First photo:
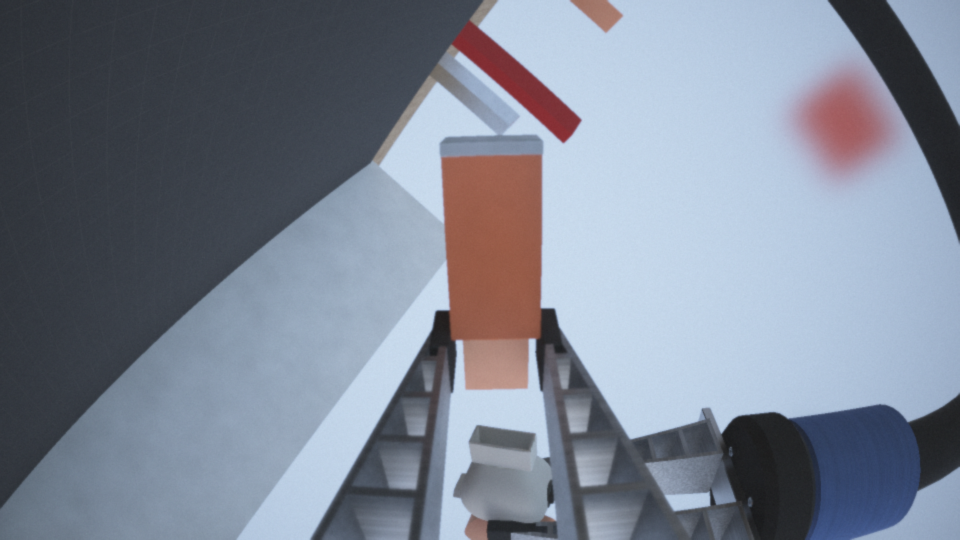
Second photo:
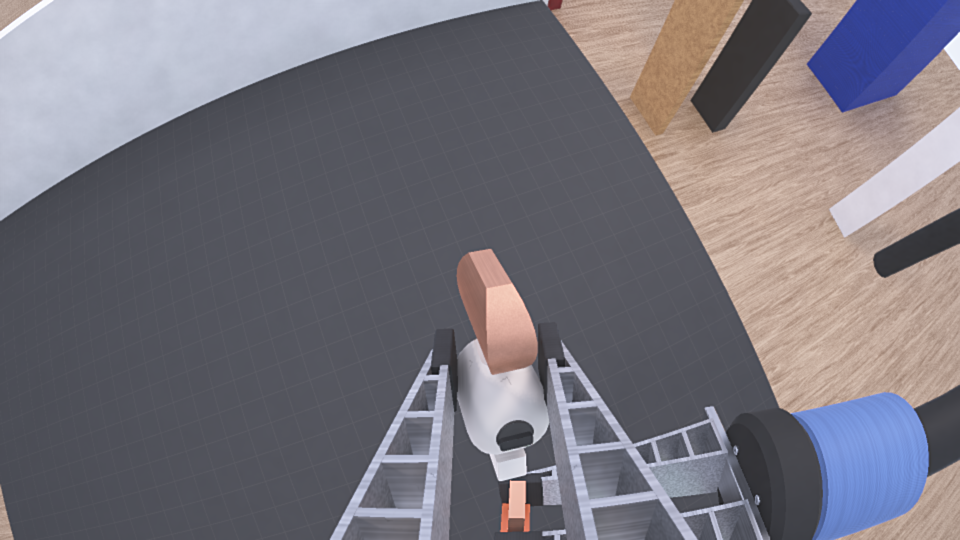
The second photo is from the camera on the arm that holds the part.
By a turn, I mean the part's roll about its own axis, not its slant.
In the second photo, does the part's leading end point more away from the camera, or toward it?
away

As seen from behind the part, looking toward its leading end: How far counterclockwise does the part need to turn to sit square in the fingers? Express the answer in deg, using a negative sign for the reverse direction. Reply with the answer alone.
-12.7

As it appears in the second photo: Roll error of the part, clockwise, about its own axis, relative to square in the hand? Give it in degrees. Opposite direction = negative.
-12.7

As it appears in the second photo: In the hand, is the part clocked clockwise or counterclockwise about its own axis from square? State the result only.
counterclockwise
